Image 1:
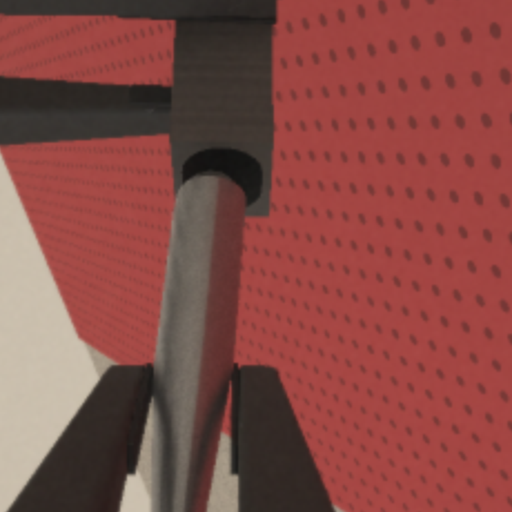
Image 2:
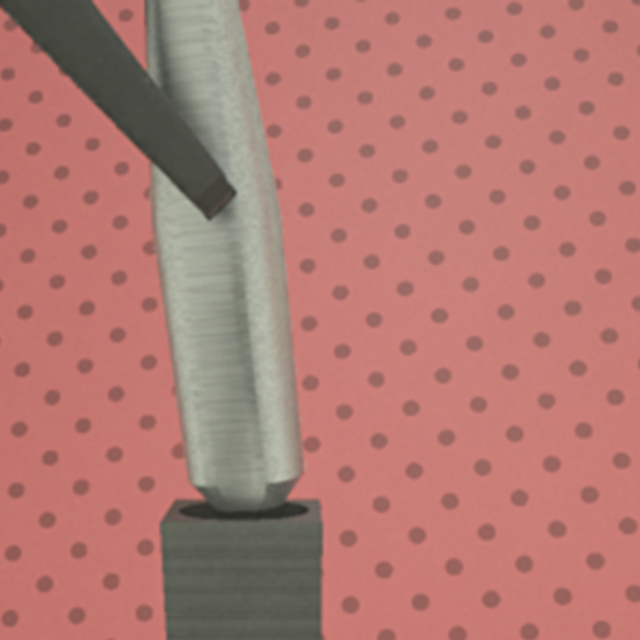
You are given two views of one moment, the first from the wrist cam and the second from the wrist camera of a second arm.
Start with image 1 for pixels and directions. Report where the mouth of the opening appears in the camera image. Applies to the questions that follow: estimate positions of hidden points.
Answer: [222, 181]
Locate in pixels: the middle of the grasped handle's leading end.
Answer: [211, 189]
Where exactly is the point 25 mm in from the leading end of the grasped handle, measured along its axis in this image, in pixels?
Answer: [198, 310]
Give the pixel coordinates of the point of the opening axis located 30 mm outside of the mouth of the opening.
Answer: [220, 336]
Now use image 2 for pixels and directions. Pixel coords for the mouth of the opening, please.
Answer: [244, 509]
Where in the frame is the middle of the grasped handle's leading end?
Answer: [249, 504]
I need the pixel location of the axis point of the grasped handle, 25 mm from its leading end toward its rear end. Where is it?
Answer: [227, 311]
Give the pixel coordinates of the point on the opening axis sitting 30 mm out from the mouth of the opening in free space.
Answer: [238, 278]
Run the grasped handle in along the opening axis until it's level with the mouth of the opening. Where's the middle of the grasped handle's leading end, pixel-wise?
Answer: [249, 512]
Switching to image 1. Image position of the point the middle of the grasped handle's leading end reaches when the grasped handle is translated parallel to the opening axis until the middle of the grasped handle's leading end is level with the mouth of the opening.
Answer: [211, 184]
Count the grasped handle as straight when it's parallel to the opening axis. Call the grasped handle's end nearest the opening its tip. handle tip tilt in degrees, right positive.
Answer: 3.4
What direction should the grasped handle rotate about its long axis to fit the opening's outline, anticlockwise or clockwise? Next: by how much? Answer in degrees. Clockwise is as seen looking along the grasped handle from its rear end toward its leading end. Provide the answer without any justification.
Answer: 12.4° anticlockwise
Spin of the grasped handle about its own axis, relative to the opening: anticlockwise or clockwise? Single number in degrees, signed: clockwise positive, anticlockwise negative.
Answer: 12.4
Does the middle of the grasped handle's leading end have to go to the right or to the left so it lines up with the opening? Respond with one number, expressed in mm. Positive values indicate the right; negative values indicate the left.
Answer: 1.9
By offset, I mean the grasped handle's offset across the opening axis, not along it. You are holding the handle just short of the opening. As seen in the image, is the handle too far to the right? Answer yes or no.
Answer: No
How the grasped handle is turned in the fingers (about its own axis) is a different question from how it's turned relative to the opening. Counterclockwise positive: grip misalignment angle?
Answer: -12.5°
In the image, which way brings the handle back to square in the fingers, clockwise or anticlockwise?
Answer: anticlockwise
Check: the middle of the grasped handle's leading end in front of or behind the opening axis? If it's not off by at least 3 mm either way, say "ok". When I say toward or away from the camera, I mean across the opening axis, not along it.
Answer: ok
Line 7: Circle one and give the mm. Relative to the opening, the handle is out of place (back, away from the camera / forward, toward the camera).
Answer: Back, away from the camera, 0.9 mm
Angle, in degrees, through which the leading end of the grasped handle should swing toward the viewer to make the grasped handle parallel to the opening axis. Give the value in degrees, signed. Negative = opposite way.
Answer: 5.0
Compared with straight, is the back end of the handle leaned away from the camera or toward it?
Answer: Toward the camera
